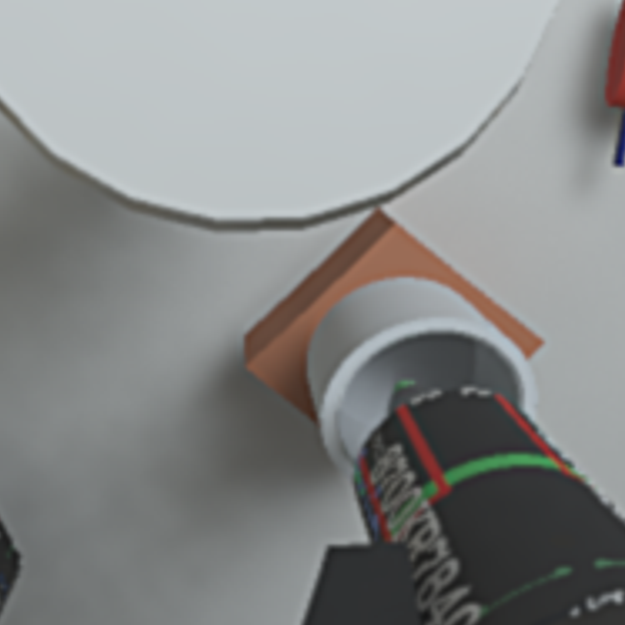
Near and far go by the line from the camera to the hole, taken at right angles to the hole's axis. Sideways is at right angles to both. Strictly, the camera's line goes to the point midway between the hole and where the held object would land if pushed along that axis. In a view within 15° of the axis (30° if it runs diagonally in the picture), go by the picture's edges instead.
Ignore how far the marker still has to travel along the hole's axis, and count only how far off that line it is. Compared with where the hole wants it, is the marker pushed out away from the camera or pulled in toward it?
Pulled in

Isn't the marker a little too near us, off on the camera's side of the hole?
Yes

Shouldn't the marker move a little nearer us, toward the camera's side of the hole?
No

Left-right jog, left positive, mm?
-1.5 mm

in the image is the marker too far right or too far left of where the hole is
too far left

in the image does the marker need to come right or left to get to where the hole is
right
